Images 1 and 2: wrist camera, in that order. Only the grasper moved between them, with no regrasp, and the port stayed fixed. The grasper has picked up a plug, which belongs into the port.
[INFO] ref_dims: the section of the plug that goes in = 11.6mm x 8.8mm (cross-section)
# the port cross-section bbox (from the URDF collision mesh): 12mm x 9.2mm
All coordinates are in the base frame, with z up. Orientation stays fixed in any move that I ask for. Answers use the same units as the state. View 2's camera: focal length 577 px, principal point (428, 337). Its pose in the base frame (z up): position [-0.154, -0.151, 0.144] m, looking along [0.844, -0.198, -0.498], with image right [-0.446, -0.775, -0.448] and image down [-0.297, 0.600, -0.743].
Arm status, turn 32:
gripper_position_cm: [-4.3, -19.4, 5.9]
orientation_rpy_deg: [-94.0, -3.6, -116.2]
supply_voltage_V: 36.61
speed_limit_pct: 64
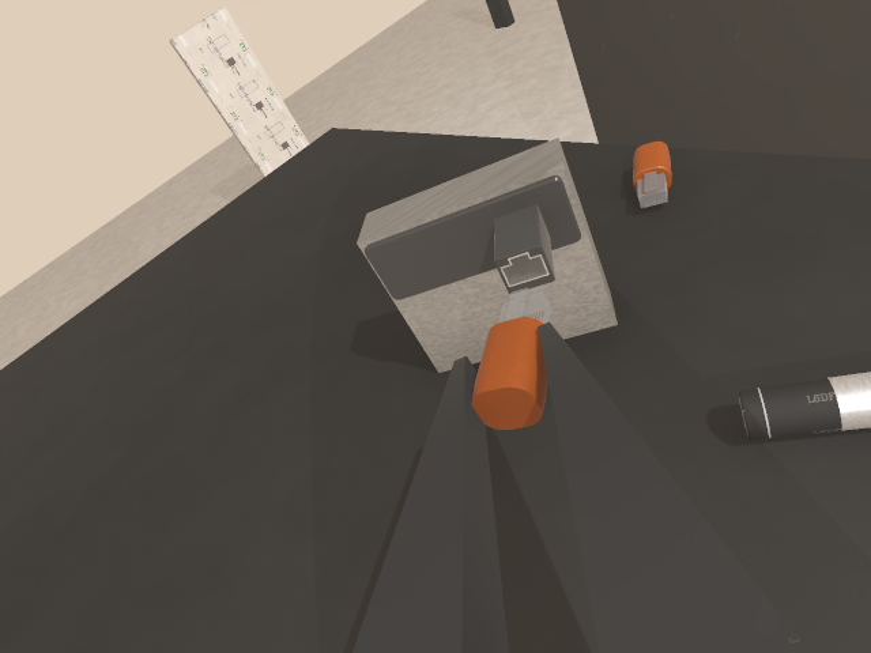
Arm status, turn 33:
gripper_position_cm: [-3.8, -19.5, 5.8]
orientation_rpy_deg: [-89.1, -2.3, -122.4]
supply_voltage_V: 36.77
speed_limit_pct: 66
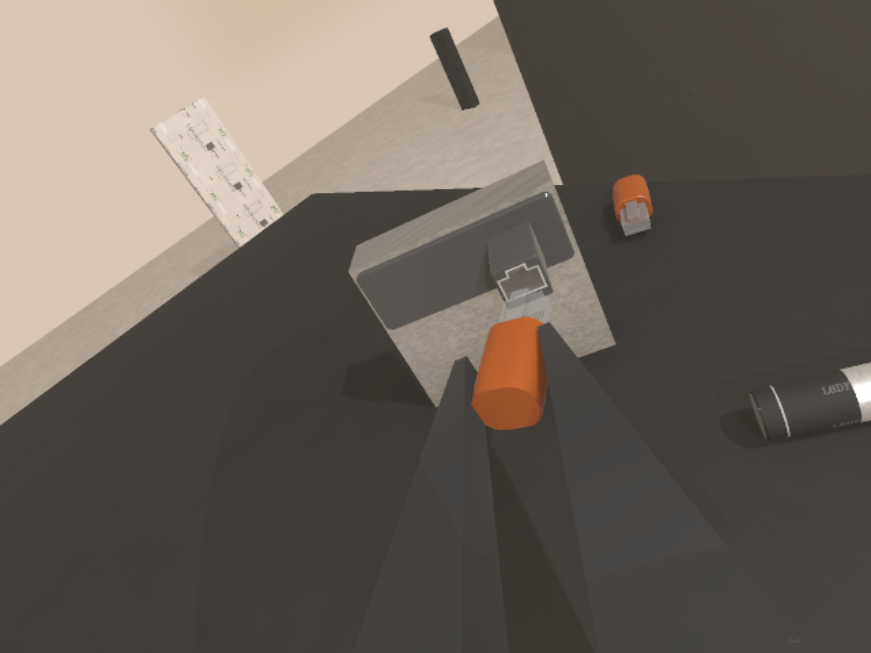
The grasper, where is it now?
[-3.8, -19.5, 5.8]
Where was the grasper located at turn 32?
[-4.3, -19.4, 5.9]
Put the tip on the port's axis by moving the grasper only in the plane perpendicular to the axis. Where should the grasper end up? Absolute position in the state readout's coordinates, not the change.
[-3.8, -19.5, 5.7]
